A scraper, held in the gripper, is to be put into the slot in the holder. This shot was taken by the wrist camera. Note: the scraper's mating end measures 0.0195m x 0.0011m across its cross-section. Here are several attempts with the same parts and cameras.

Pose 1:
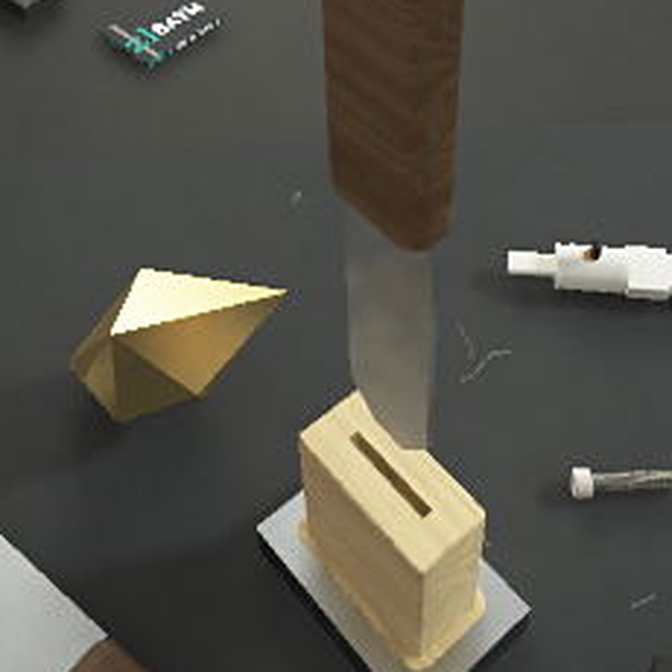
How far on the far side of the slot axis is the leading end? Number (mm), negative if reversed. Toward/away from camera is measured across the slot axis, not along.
0.0
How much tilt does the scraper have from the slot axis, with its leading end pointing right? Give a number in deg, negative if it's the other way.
0
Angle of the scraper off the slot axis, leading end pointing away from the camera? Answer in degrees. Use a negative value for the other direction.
0
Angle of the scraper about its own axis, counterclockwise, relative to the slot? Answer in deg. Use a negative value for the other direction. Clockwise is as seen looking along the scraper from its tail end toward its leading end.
0
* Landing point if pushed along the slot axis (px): (389, 473)

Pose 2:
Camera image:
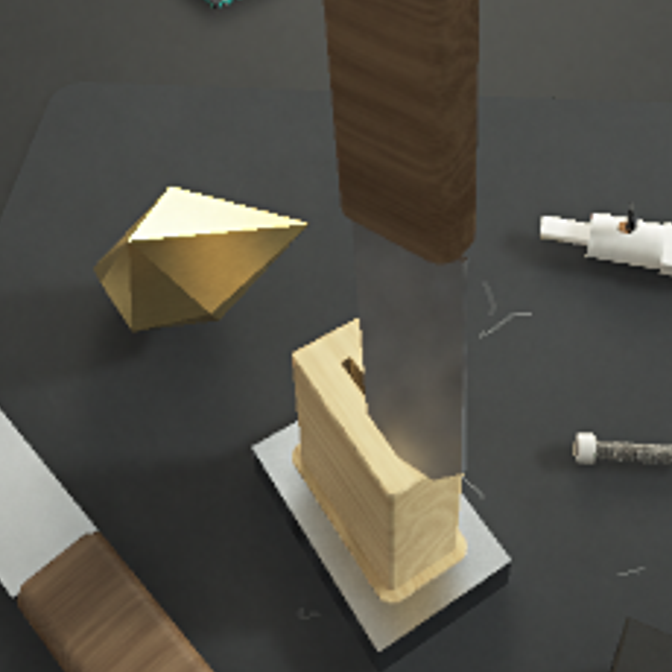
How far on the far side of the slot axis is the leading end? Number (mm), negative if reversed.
-15.3
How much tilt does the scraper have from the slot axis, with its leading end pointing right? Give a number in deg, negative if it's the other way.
2
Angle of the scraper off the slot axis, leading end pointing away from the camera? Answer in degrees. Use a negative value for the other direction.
-3
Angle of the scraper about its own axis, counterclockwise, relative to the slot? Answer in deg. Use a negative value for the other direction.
20
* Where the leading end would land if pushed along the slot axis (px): (415, 479)

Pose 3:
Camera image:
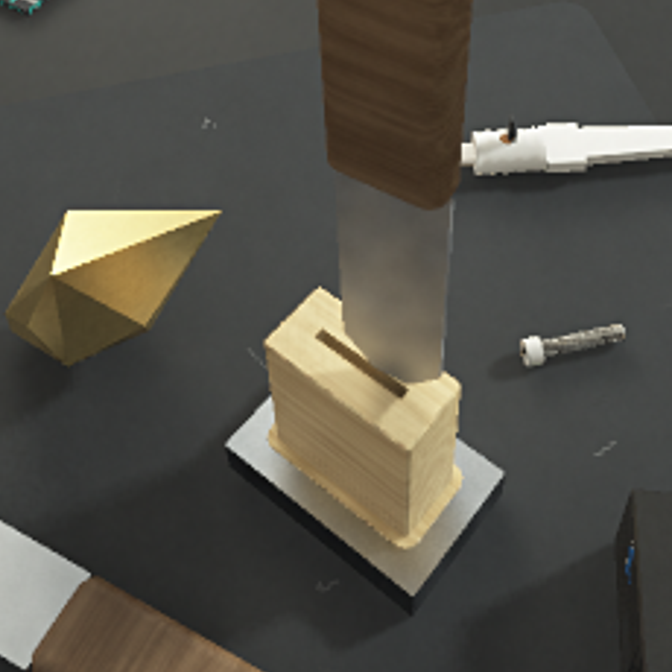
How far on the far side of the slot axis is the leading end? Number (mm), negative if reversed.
-2.6
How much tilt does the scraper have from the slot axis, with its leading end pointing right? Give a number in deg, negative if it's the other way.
0
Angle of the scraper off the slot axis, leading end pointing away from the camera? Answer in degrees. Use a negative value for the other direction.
2
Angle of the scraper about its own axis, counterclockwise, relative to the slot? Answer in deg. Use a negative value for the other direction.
9
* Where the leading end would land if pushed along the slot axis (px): (391, 375)

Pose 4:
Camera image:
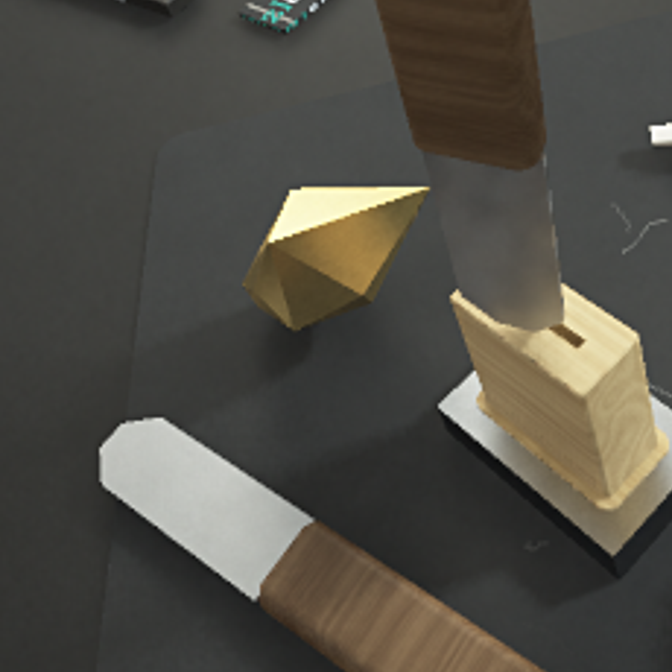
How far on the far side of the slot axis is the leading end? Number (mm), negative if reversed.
-1.5
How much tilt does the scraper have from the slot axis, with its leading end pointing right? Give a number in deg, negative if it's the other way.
-3
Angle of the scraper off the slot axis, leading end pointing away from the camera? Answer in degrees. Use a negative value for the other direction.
10
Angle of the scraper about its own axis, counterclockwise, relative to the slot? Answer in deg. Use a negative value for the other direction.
26
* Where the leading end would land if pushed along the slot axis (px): (516, 328)

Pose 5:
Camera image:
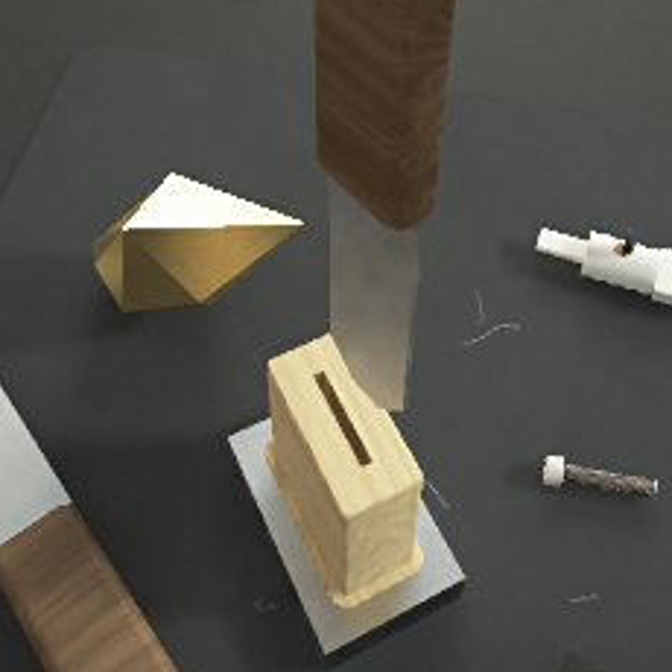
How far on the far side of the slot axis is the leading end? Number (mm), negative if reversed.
-0.6
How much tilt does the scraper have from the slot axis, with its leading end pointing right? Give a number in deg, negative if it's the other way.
0
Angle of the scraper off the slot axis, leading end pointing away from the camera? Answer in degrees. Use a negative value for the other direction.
0
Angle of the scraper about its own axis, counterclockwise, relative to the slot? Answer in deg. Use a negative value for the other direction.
13
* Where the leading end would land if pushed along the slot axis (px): (365, 421)

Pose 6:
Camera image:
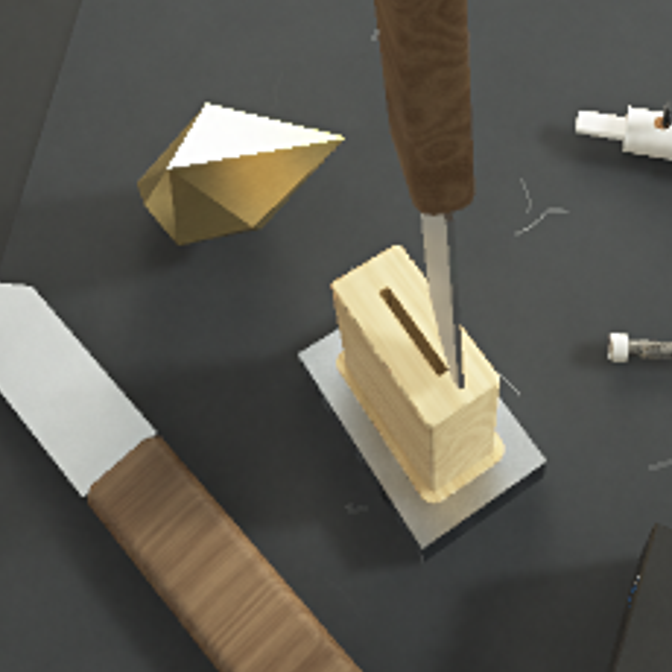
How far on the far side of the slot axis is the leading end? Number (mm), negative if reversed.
-7.4
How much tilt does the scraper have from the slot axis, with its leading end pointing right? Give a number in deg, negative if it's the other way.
2
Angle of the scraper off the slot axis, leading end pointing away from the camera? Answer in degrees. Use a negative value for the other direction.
-4
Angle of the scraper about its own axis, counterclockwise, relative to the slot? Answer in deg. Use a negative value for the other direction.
-19
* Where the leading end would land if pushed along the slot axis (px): (448, 366)

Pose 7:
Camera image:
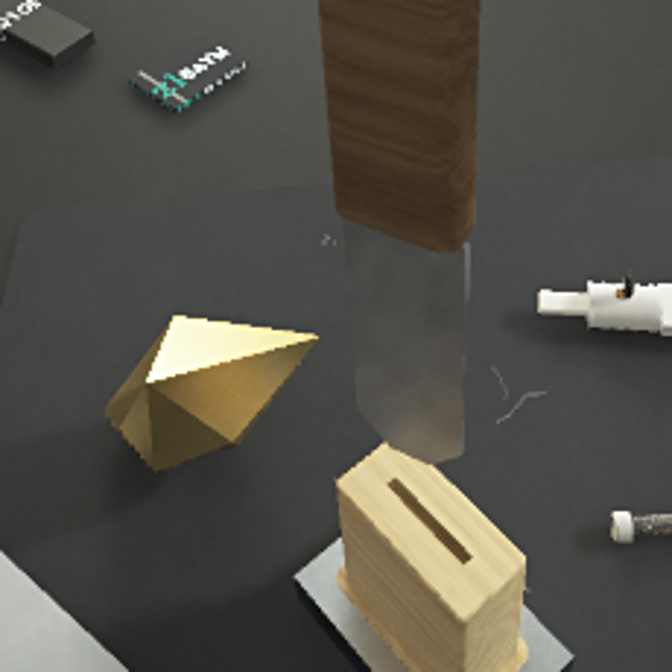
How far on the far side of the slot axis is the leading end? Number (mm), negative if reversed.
1.3
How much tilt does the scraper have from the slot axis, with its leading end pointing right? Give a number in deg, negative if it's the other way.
0
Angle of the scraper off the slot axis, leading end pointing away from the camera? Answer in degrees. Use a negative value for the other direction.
0
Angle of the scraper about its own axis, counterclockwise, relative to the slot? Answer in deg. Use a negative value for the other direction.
21
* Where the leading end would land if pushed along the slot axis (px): (412, 513)

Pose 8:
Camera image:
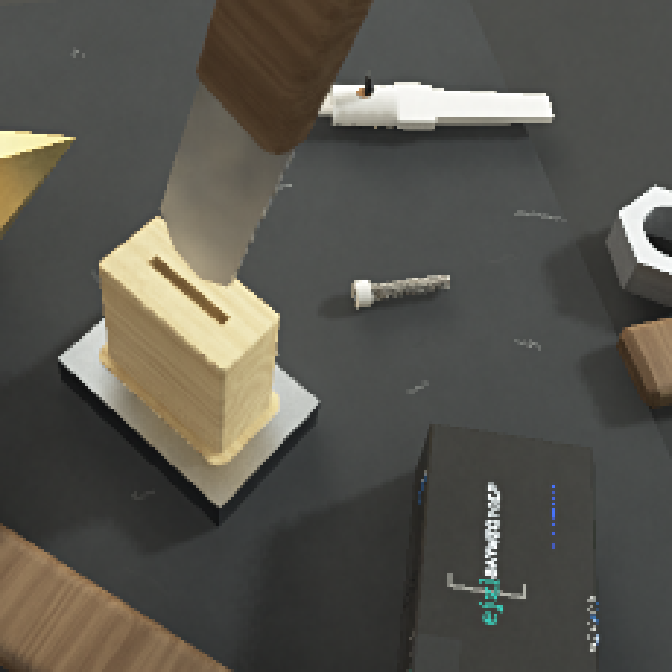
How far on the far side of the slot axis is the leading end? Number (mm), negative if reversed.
-0.2
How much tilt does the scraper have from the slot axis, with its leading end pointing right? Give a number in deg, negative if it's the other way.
-9
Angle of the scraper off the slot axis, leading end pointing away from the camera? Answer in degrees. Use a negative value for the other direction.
10
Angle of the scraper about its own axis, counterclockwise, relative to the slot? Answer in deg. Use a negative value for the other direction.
-4
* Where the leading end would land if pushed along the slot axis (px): (188, 290)
